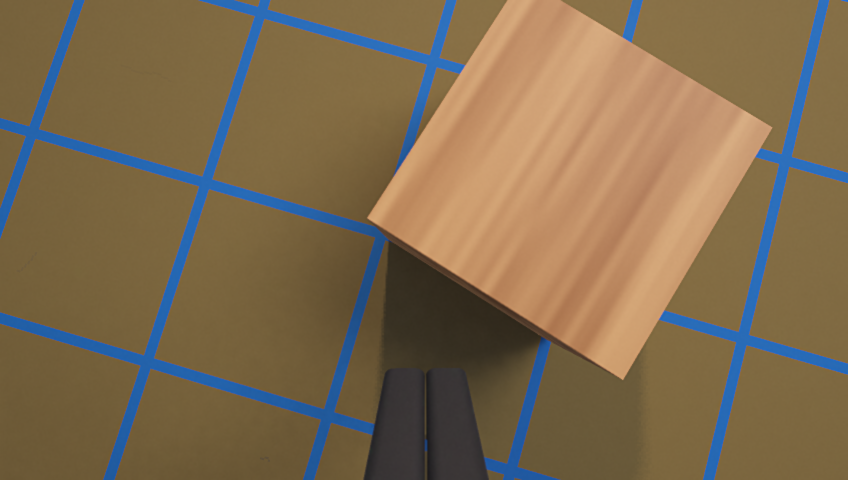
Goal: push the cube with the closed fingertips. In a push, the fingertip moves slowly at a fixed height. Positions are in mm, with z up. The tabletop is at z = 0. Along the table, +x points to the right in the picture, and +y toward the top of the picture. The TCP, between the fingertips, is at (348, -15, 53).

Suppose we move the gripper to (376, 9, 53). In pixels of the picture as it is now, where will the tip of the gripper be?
(553, 283)

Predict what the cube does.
It slides, and turns counterclockwise by about 15° (seen from above).
